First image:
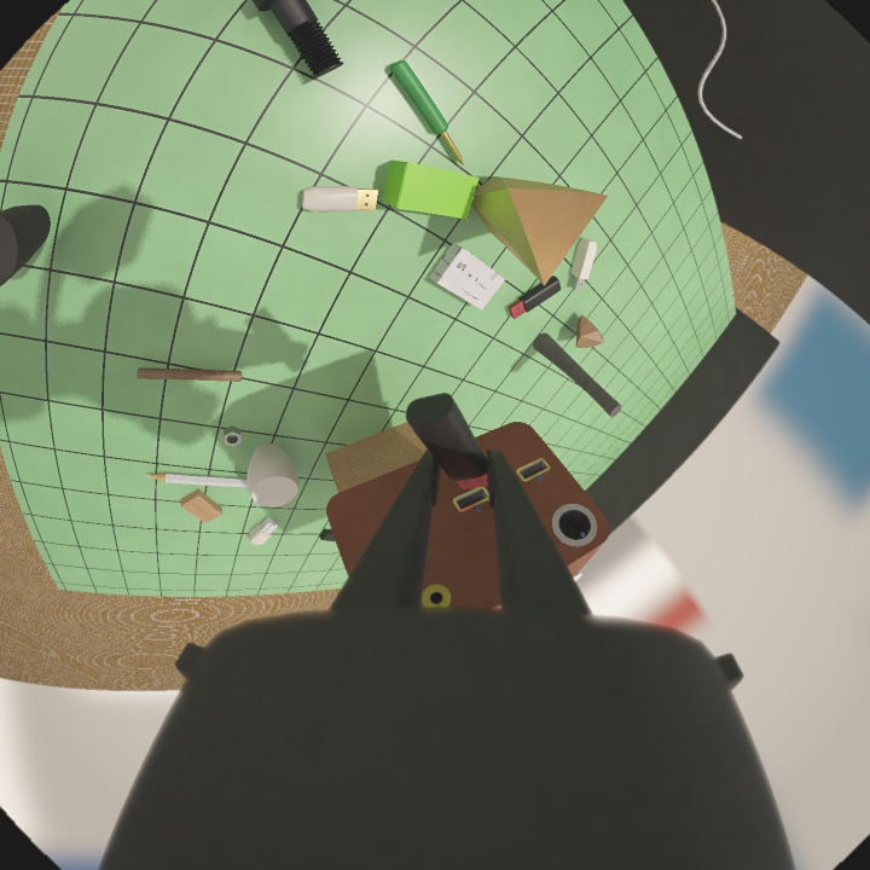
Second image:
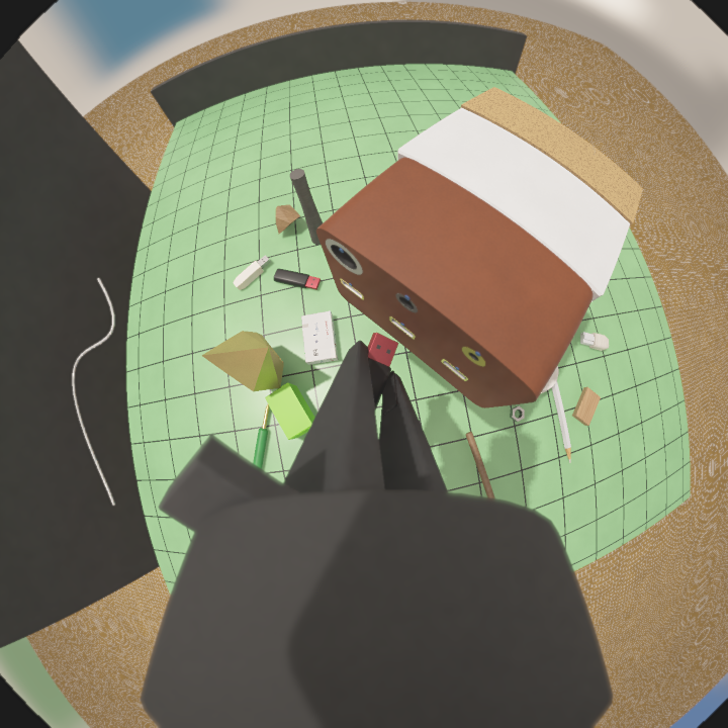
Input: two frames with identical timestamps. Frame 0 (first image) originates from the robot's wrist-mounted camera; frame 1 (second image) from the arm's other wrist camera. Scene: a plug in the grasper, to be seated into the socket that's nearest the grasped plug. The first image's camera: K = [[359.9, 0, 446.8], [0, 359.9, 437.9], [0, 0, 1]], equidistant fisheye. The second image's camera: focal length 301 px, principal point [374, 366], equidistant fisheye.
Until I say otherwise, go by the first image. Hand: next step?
Tilt the plug's back end 18° right and 7° farther from the camera, pivoting on its leading end. Twist it 29° counterclockwise, as seen from its back end. Shift the plug 2 mm left and 3 mm closer to the camera. Then slide it straight in.
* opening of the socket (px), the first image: [471, 498]
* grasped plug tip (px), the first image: [477, 482]
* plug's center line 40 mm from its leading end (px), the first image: [440, 425]
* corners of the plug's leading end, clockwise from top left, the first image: [462, 479], [491, 475], [492, 485], [462, 490]
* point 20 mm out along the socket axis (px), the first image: [473, 470]
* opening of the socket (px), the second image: [402, 327]
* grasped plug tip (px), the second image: [386, 337]
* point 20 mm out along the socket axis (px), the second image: [373, 361]
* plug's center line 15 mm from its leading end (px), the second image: [374, 368]
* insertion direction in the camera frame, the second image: [0.64, -0.76, 0.10]
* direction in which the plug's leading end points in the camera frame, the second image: [0.36, -0.93, 0.09]
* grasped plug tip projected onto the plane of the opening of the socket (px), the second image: [397, 324]
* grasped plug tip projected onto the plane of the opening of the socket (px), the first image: [476, 493]
